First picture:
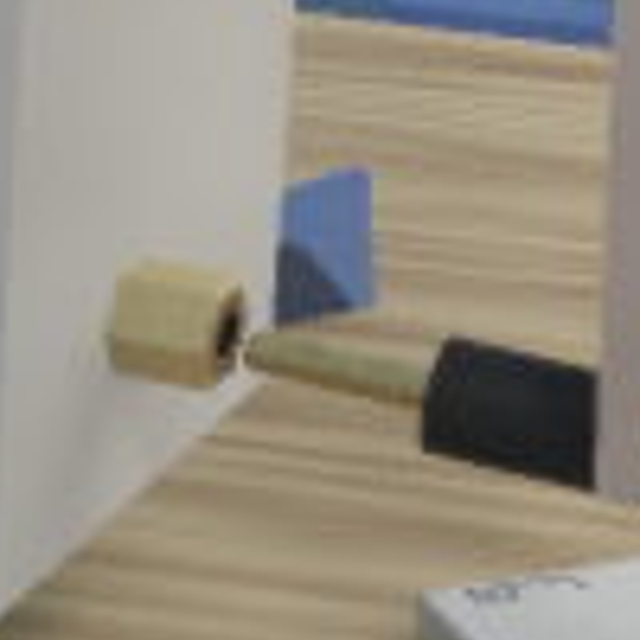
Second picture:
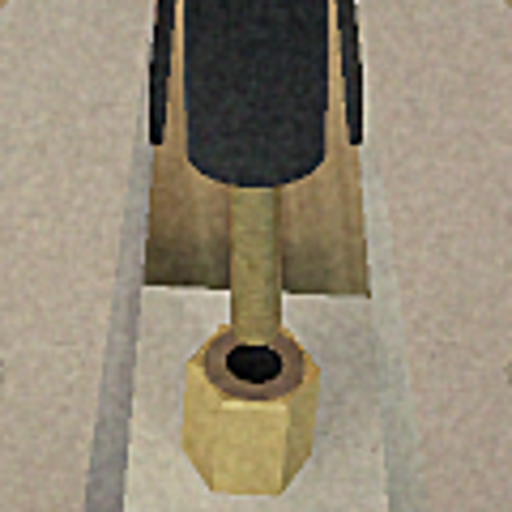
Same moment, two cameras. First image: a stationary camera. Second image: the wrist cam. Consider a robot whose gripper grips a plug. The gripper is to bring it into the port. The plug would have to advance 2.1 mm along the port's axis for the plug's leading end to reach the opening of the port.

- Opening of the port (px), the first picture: x=228, y=334
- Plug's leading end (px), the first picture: x=249, y=348
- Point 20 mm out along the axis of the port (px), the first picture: x=434, y=374
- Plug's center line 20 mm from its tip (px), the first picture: x=457, y=398
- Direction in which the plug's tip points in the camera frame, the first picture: [-0.97, -0.21, 0.11]
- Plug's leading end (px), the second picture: x=255, y=335
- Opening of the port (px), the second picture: x=254, y=363
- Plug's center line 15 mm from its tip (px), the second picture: x=255, y=180
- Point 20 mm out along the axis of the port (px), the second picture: x=271, y=167
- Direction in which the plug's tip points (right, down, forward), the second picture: [0.00, 0.91, 0.40]
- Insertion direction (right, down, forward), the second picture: [-0.07, 0.88, 0.47]
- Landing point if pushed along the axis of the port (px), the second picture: x=254, y=355
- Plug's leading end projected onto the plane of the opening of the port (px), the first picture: x=227, y=344
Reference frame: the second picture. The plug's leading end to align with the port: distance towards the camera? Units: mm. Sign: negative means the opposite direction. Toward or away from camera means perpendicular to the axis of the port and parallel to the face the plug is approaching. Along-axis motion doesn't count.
0.9
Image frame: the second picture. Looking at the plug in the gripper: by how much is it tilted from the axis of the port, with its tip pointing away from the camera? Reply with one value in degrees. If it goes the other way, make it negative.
-4
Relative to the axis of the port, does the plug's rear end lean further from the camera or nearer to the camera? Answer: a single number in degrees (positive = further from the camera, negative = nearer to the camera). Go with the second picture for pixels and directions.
4
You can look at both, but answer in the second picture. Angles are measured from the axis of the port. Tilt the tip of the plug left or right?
Left
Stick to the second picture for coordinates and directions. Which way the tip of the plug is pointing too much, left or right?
It points too much to the right.
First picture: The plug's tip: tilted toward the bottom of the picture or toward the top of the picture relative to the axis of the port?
Up
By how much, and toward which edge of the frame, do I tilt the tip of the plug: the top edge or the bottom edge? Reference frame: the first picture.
2° toward the bottom edge
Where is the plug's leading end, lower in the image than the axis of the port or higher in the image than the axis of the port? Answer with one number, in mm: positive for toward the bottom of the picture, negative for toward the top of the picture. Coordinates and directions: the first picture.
0.9
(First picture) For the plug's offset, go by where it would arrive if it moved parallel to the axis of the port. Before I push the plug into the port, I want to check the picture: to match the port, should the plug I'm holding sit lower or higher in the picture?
higher
